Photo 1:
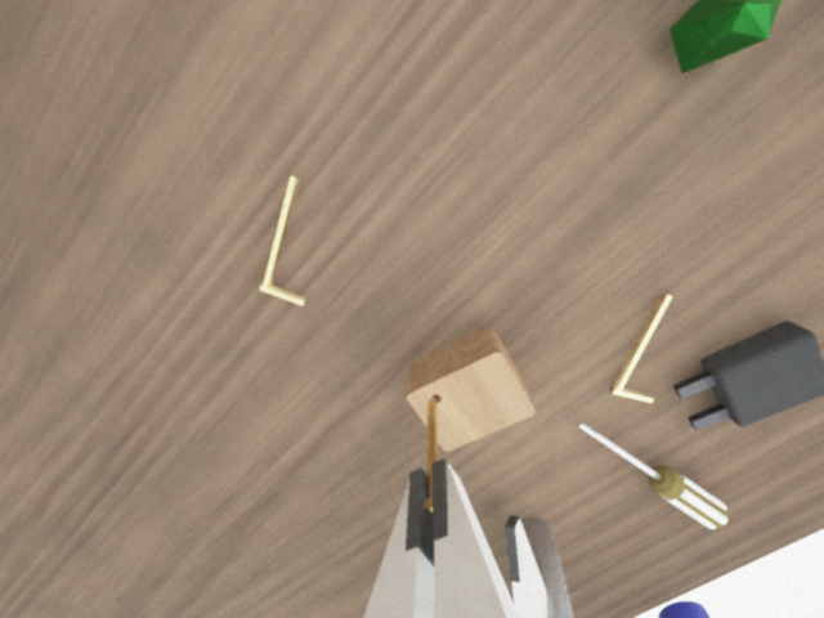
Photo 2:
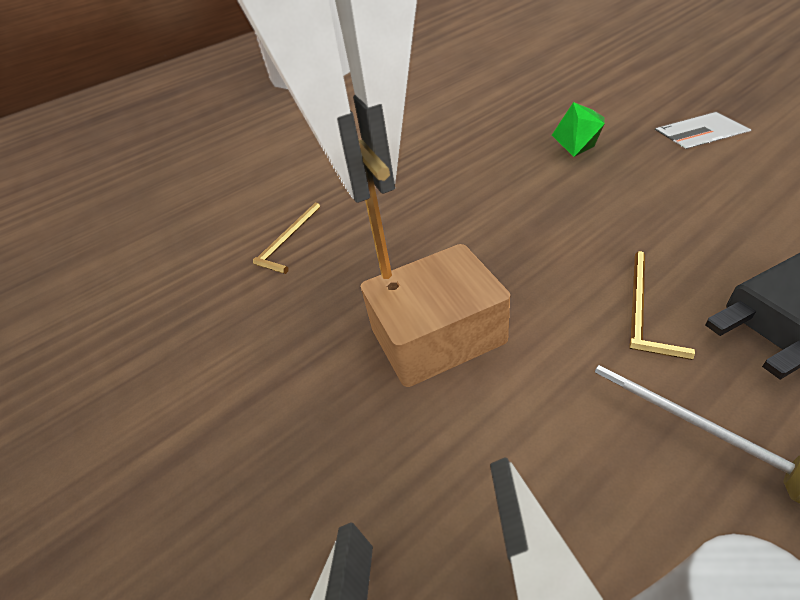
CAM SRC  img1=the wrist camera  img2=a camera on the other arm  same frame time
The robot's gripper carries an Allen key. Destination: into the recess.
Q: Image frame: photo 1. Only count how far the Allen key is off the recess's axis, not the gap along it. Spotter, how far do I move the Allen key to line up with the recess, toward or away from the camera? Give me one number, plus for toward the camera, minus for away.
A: -1.4 mm

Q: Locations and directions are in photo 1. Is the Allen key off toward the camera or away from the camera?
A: toward the camera

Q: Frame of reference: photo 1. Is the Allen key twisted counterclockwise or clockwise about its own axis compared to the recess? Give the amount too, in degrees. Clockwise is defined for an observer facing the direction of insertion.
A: Can't tell exactly from this view: probably between 15 degrees clockwise and 16 degrees counterclockwise. I'd look again from closer, or from another side.

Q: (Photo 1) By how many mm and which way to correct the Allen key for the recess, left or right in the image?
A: 1.9 mm right
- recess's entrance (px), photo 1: (436, 399)
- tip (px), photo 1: (431, 401)
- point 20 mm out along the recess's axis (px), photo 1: (437, 429)
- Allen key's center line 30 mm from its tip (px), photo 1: (432, 452)
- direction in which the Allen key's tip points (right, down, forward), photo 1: [0.04, -0.38, 0.92]
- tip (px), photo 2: (386, 276)
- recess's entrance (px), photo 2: (392, 285)
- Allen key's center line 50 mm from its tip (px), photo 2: (362, 157)
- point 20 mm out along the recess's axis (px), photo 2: (384, 245)
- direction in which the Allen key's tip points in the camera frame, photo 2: [0.13, 0.70, 0.70]
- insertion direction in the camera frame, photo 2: [0.13, 0.70, 0.70]
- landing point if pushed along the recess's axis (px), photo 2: (388, 283)
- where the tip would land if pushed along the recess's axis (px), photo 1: (431, 396)
